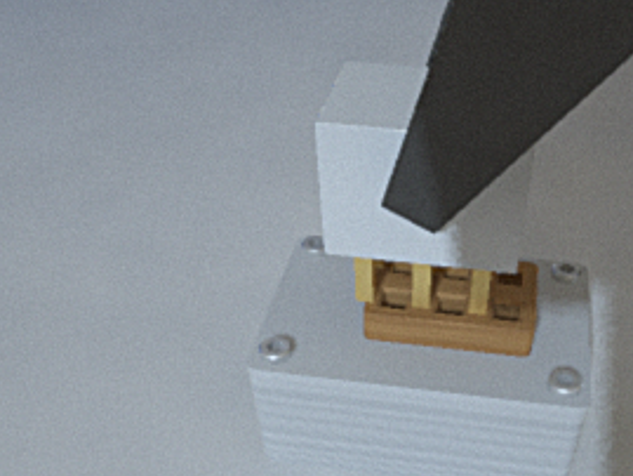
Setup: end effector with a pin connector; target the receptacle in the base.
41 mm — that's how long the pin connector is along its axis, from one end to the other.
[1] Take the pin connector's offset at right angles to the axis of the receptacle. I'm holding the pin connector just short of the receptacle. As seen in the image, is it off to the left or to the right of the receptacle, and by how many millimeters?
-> To the left, 6 mm
